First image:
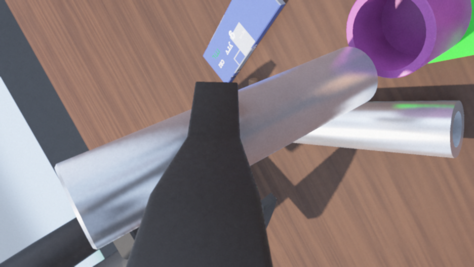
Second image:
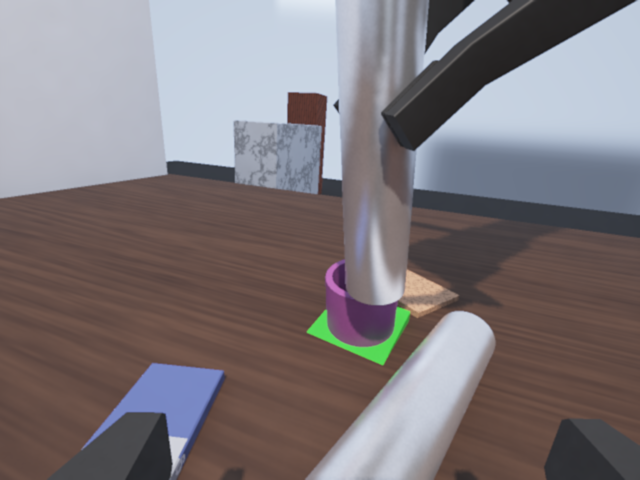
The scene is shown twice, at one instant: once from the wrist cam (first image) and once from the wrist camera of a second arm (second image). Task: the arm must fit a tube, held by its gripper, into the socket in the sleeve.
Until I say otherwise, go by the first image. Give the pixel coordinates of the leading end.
(351, 76)
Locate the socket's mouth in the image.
(386, 33)
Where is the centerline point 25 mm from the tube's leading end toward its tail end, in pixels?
(313, 94)
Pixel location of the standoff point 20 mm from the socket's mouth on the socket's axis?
(358, 46)
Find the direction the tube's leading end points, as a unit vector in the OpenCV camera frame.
[0.80, -0.39, 0.45]
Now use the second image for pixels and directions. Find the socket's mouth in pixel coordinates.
(362, 276)
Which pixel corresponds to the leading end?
(375, 285)
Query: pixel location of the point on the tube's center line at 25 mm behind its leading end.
(376, 239)
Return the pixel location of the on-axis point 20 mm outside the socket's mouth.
(363, 244)
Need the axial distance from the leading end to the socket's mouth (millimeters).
9.1
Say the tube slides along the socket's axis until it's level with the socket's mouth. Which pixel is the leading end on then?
(374, 300)
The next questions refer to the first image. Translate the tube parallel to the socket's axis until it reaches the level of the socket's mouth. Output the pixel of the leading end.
(362, 70)
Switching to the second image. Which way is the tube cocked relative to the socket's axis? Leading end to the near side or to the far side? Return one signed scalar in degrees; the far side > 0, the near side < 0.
+2
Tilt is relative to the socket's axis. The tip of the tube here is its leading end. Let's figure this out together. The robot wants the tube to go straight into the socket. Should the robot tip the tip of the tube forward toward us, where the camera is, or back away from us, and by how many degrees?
Forward toward us, 2 degrees.
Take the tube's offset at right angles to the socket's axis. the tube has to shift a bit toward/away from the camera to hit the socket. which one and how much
away, 19.9 mm
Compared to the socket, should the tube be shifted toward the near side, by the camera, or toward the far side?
Toward the far side, 19.9 mm.
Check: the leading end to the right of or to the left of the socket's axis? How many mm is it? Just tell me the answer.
6.6 mm right
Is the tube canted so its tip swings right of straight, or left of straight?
Right
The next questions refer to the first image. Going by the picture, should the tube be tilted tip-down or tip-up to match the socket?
tip-up
